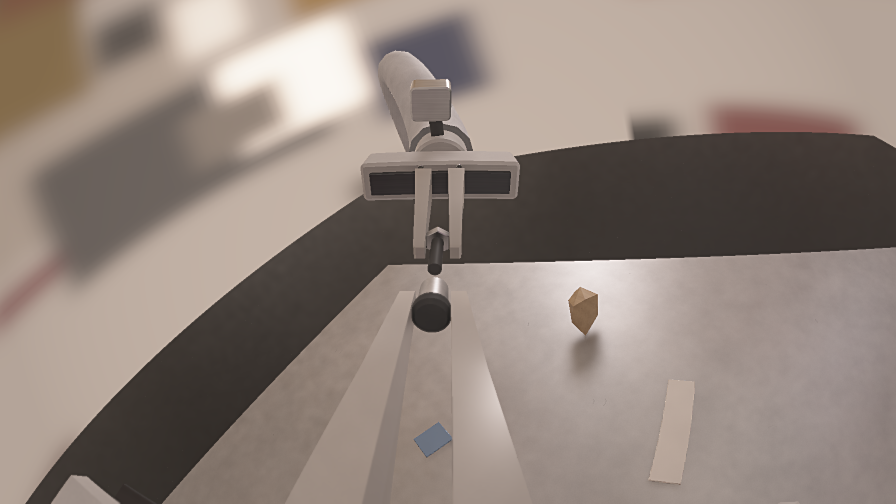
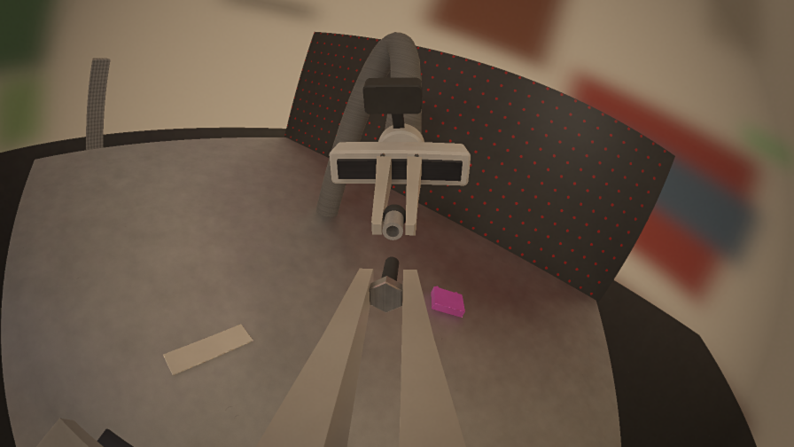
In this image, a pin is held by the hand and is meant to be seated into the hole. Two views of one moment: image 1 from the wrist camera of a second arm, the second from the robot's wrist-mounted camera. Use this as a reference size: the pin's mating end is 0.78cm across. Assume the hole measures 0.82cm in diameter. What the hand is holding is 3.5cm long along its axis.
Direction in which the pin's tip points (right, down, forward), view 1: [-0.03, 0.52, -0.85]
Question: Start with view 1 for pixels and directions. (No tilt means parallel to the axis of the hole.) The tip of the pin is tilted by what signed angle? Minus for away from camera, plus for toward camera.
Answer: -12°
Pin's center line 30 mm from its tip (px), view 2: [386, 292]
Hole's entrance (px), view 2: [392, 231]
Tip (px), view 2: [392, 263]
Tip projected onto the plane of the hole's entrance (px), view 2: [395, 234]
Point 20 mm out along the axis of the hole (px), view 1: [436, 272]
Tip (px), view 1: [434, 269]
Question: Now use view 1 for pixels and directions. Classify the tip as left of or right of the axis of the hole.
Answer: Left
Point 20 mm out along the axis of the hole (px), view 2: [390, 250]
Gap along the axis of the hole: 29.3 mm
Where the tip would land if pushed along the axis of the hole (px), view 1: [431, 294]
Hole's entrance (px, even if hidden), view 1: [434, 290]
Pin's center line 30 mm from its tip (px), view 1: [437, 241]
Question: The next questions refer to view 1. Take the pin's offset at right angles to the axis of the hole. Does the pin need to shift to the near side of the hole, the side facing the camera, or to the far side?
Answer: near
